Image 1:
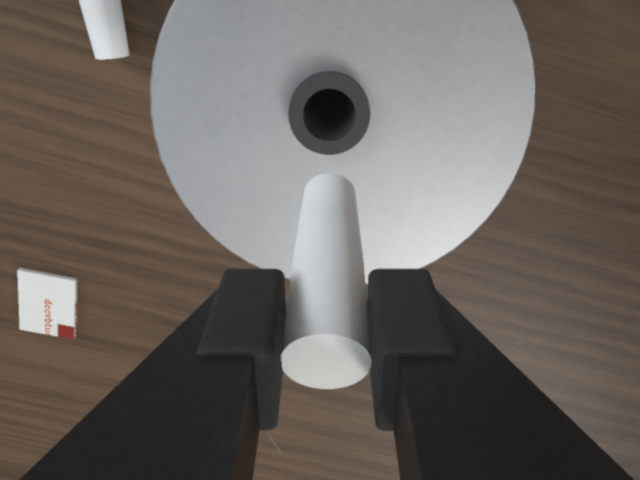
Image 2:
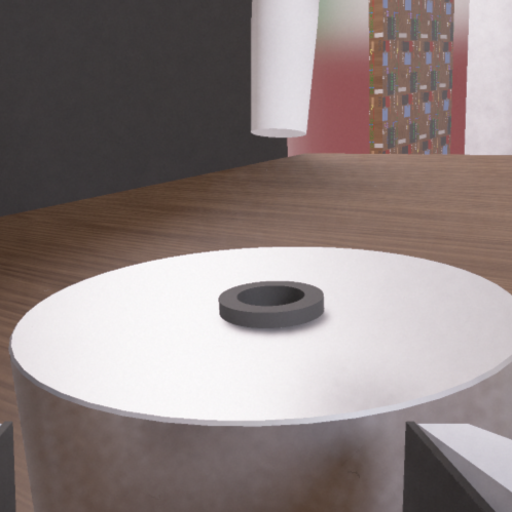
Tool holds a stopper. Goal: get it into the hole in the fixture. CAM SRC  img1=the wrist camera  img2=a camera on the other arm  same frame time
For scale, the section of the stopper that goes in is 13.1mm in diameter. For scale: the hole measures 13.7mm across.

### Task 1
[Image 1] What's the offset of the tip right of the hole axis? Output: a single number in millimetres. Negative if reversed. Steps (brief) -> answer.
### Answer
Tip at (329, 194), hole at (329, 115)
Gap along the axis ≈ 31.4 mm
Pushed straight in, it lands at (329, 149)
Its miss has a component of 0.8 px left
Scale that way ≈ 3.82 px/mm
Offset = 0.8 / 3.82 = 0.2 mm
So: -0.2
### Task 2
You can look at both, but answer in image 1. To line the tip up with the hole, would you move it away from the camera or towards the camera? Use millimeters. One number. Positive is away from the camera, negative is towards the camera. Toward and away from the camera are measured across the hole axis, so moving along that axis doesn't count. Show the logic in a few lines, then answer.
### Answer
Image 1: tip at (329, 194), hole at (329, 115)
Image 2: tip at (278, 133), hole at (270, 295)
Let g be the gap along the axis, d the offset away from image 1's camera, and s the offset to the right in image 1
s ≈ -0.2 mm
In image 1 it looks 16.5 mm out along the axis: 0.24 g + 0.97 d = 16.5
In image 2 it looks 32.5 mm out along the axis: 0.95 g + 0.29 d + 0.09 s = 32.5
Solving: g = 31.4 mm, d = 9.2 mm
So: -9.2
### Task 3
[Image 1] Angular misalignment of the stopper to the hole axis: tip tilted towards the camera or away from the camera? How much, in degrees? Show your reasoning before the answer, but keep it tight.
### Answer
Tip at (329, 194)
30 mm back along its center line: (327, 298)
If it were straight, that would be at (330, 264)
The difference has a component of 36.8 px away from the camera
At about 5.12 px/mm, that's 36.8 / 5.12 = 7.2 mm
Its back end leans asin(7.2 / 30) = 14° that way, so its tip points towards the camera
So: 14° towards
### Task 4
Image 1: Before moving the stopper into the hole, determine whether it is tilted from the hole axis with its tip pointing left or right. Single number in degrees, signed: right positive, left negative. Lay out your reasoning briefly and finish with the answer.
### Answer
Tip at (329, 194)
30 mm back along its center line: (327, 298)
If it were straight, that would be at (330, 264)
The difference has a component of 4.1 px left
At about 5.99 px/mm, that's 4.1 / 5.99 = 0.7 mm
Its back end leans asin(0.7 / 30) = 1° that way, so its tip points right
So: 1
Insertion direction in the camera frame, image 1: [0.01, -0.46, 0.89]
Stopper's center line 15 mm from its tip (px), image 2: (282, 57)
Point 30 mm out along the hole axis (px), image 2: (263, 144)
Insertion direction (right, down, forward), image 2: [0.07, 0.96, 0.26]
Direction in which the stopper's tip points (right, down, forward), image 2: [-0.05, 1.00, 0.05]
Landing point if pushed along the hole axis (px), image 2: (284, 282)
